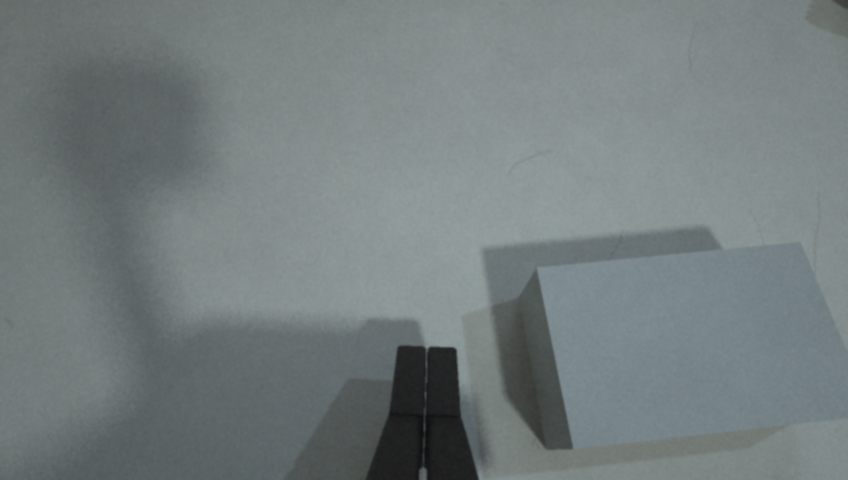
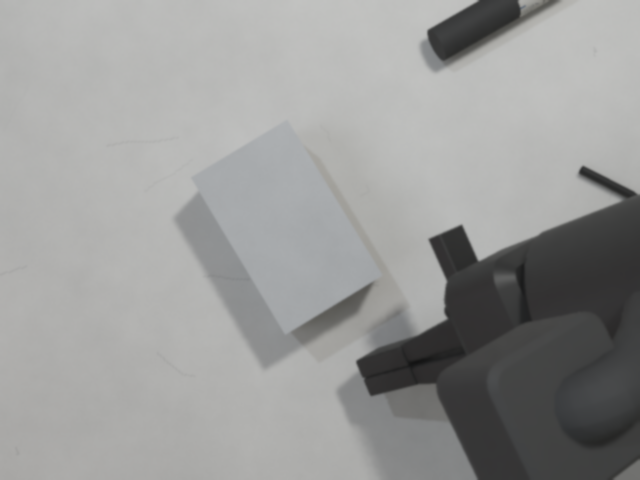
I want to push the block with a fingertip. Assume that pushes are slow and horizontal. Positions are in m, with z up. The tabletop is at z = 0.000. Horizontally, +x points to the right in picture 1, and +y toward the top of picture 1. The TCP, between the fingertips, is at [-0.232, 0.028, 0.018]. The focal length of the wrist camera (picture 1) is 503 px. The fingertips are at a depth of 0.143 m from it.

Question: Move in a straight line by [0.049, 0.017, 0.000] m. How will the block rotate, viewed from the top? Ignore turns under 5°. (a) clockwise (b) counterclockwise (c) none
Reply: a
